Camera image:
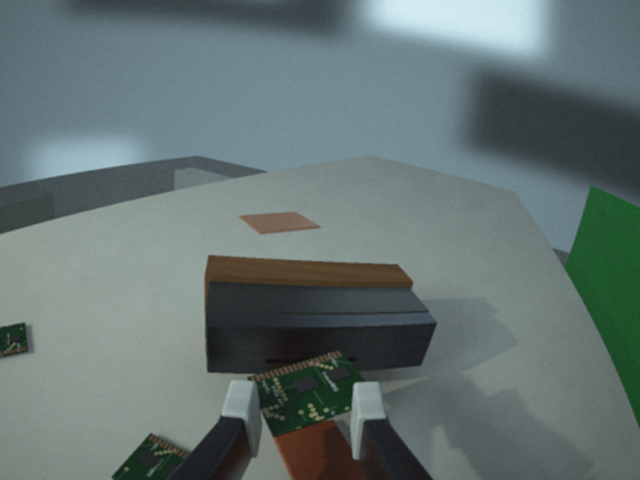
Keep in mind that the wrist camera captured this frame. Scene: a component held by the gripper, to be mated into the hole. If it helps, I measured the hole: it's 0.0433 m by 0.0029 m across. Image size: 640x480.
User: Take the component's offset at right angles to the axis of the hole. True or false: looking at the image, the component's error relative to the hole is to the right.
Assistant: False

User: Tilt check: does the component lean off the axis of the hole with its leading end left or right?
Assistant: Left

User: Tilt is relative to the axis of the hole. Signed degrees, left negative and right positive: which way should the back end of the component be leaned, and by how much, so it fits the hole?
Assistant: -13°

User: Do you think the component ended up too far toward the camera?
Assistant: Yes

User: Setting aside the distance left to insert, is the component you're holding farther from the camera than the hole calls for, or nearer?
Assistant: Nearer

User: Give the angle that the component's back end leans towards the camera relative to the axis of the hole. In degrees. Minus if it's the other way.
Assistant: -5

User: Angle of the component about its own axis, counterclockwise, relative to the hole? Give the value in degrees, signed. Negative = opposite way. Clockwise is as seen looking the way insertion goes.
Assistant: 8

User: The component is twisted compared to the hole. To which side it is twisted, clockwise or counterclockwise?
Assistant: Counterclockwise

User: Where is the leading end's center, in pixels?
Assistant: (295,364)

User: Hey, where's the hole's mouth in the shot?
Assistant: (312,361)

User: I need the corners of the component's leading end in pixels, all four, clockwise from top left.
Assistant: (247,376), (340,349), (339,352), (247,379)

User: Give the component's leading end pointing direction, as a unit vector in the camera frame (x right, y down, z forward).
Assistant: [-0.43, -0.36, 0.83]

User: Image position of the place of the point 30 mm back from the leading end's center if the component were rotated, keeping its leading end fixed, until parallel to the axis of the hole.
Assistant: (308,419)
